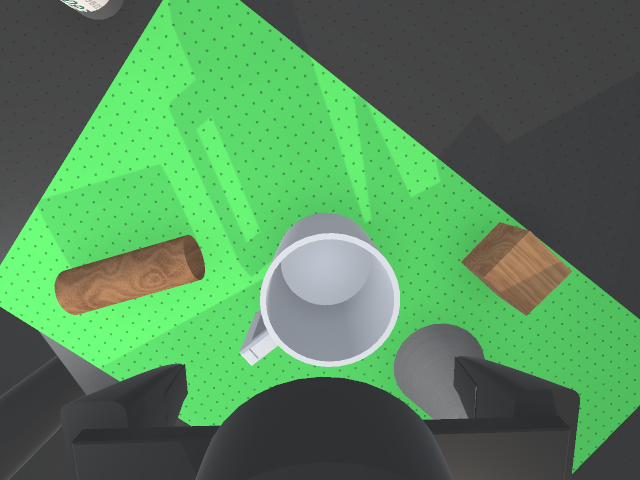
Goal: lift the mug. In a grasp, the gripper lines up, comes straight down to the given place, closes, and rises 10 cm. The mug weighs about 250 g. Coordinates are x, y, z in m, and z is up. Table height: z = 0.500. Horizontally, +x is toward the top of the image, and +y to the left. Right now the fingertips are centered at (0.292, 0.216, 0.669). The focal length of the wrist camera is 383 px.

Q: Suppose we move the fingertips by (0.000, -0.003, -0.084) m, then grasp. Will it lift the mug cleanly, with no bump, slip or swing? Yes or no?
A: Yes

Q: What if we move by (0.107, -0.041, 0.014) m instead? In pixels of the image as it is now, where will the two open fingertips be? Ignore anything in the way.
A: (279, 91) and (619, 84)

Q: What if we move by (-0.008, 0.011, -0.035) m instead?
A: (188, 354) and (405, 349)

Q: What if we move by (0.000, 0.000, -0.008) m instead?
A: (192, 368) and (447, 361)

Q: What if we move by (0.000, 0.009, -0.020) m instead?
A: (181, 355) and (419, 348)
